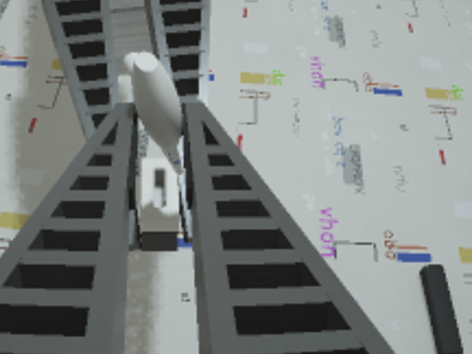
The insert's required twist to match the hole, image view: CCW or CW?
CW
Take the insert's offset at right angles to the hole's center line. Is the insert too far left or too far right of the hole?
right
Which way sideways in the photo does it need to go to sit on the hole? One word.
left
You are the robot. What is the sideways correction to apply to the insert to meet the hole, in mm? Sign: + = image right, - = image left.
-3.4 mm
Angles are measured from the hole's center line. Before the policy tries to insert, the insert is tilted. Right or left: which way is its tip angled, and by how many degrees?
Right, 10 degrees
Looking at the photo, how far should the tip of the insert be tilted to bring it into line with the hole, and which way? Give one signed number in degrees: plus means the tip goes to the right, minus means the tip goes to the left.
-10°
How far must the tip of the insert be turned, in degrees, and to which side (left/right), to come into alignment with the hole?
10 degrees, left
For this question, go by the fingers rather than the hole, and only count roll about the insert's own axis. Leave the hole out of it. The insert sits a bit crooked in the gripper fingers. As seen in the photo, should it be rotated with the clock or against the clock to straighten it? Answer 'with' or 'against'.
with
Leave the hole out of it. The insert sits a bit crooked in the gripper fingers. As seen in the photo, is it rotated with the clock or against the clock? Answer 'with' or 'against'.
against
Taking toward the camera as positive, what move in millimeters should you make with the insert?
-3.3 mm
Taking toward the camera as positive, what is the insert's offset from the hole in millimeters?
3.3 mm
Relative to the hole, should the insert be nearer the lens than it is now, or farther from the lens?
Farther
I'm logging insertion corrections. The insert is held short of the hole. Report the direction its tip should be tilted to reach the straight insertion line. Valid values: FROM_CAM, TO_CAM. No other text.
FROM_CAM
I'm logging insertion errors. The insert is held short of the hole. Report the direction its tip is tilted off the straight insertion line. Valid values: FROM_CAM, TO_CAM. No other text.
TO_CAM
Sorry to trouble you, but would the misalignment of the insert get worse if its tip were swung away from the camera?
No
